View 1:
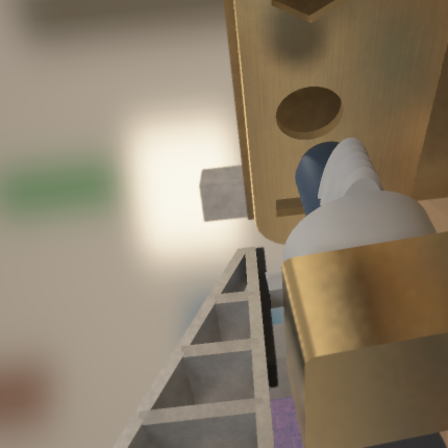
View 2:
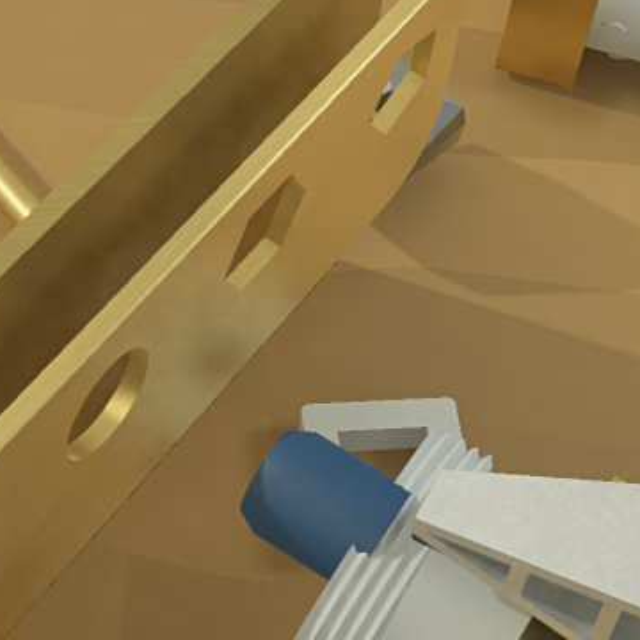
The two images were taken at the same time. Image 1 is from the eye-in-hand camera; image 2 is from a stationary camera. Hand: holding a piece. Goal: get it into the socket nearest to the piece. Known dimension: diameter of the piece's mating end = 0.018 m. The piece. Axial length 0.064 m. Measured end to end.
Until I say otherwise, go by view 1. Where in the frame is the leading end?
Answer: (326, 163)
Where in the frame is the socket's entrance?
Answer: (309, 114)
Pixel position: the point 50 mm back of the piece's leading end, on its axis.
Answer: (387, 328)
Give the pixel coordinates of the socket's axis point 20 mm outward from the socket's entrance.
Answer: (321, 161)
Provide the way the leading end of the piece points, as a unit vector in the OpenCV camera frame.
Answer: [-0.18, -0.69, 0.70]
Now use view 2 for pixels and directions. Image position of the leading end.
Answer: (265, 470)
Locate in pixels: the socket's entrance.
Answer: (108, 403)
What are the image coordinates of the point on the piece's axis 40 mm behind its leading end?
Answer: (495, 612)
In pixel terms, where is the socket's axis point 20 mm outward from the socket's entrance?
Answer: (212, 473)
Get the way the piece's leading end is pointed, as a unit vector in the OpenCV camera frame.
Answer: [-0.84, -0.49, 0.23]
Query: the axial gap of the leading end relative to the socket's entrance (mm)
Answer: 26.1 mm
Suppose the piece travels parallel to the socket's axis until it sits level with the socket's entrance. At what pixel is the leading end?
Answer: (129, 380)
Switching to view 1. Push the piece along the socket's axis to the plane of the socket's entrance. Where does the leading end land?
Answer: (309, 100)
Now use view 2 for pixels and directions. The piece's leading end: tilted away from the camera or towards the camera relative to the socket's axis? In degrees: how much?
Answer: towards, 5°
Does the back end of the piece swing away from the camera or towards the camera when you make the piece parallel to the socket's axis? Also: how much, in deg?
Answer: towards, 5°
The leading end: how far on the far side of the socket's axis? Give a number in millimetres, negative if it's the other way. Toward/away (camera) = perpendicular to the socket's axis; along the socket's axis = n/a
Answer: 2.4
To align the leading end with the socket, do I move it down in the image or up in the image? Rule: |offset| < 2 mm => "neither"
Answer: down
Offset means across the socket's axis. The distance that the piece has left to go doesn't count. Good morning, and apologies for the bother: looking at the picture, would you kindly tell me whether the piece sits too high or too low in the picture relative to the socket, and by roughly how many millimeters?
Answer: Too high, by 4.7 mm
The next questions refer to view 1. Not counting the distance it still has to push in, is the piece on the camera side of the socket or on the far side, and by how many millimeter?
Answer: On the camera side, 5.2 mm.
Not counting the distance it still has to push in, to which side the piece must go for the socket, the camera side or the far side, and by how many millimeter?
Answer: To the far side, 5.2 mm.
